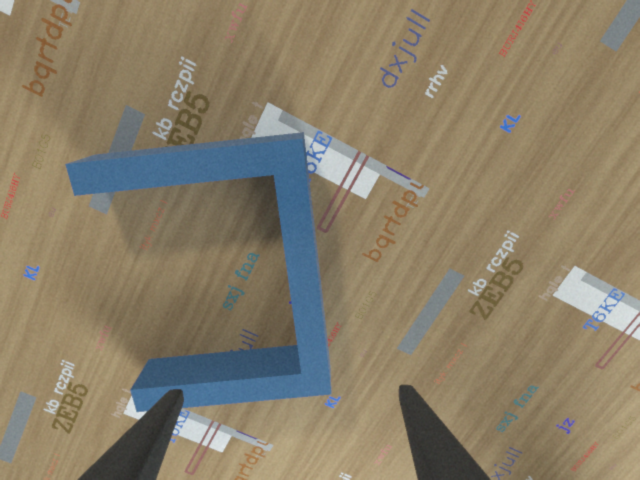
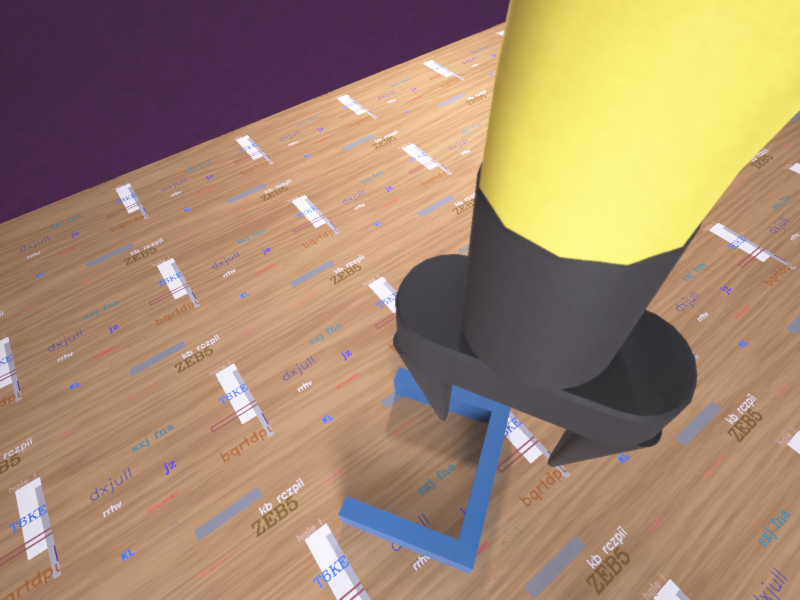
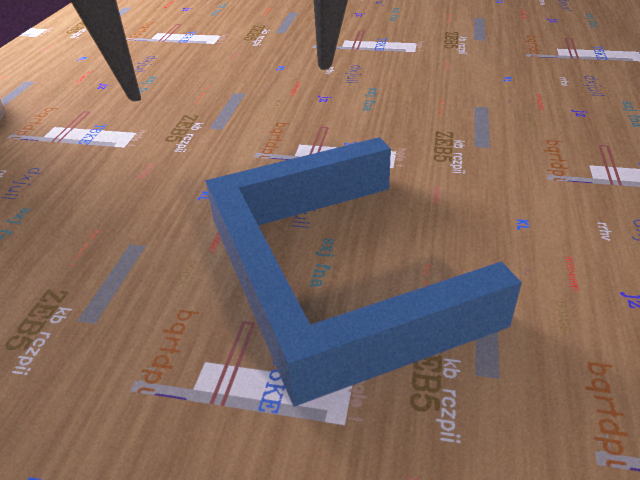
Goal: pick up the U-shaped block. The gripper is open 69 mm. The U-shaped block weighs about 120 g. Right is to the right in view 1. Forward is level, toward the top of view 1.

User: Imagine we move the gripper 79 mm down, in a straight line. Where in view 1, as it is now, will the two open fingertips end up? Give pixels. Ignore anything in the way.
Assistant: (228, 290) and (370, 287)

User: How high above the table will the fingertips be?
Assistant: 34 mm

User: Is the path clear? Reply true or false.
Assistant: true

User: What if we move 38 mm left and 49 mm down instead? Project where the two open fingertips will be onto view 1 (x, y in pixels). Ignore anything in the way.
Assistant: (124, 320) and (288, 317)
